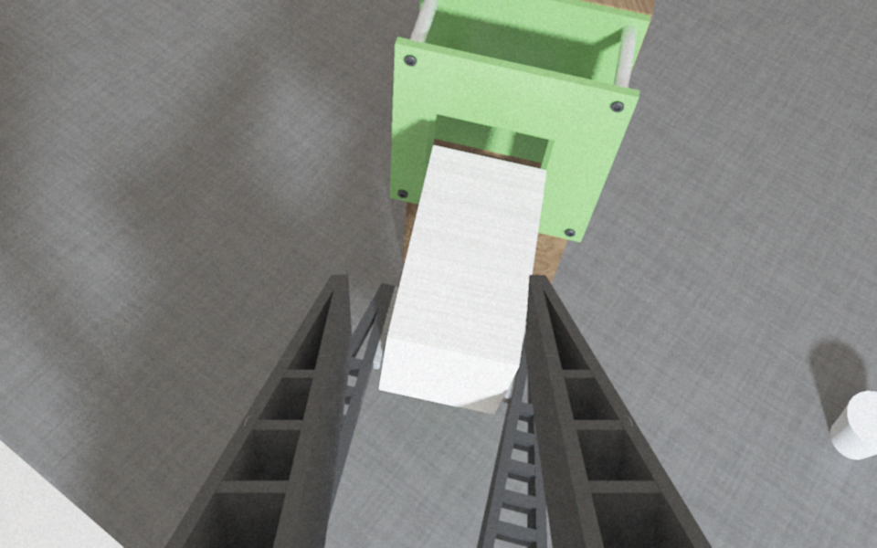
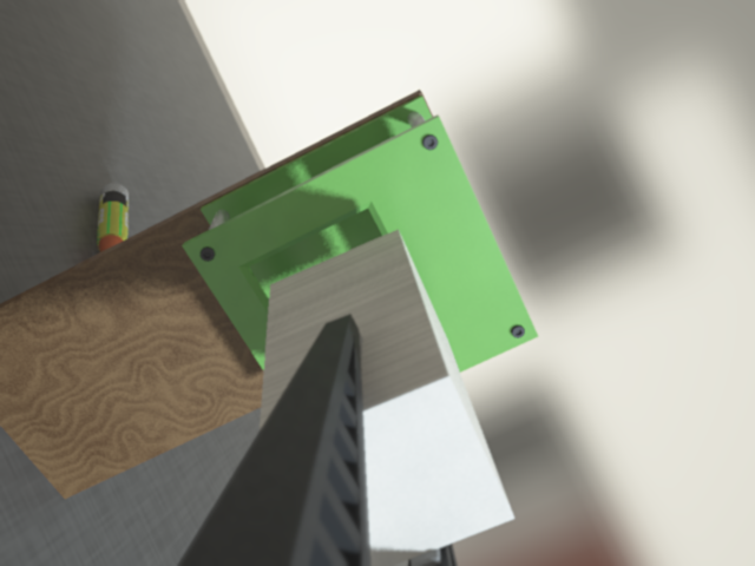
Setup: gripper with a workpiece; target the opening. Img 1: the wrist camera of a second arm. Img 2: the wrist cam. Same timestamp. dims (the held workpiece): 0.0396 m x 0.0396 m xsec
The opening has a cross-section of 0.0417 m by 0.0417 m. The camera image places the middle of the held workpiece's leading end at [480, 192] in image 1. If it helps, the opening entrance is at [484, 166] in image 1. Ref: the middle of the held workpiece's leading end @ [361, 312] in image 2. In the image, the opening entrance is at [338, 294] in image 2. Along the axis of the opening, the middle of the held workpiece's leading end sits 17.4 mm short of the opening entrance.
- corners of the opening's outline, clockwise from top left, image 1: [435, 116], [548, 142], [529, 210], [428, 186]
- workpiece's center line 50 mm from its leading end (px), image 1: [457, 310]
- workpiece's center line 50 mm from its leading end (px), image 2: [379, 414]
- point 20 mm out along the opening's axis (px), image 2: [340, 322]
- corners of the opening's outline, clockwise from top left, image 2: [247, 269], [368, 209], [425, 318], [311, 372]
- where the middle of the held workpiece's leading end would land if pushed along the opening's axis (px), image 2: [358, 288]
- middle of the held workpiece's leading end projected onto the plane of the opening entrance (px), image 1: [489, 155]
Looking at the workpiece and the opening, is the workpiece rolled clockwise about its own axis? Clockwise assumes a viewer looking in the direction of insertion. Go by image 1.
yes
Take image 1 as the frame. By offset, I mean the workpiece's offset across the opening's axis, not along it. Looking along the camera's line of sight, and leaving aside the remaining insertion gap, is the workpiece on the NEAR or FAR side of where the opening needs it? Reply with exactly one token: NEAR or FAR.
NEAR
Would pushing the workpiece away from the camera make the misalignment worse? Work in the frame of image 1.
No
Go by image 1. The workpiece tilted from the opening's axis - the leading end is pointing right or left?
left
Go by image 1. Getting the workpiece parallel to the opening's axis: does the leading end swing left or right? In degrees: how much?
right, 3°
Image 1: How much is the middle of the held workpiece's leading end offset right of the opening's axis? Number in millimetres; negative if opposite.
0.9
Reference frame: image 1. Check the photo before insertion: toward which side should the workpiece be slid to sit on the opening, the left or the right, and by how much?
The left, 0.9 mm
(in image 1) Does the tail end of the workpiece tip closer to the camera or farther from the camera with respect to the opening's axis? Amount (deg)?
0°
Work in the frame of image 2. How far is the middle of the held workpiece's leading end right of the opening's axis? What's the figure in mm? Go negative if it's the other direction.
6.5
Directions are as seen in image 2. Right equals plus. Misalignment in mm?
6.5 mm
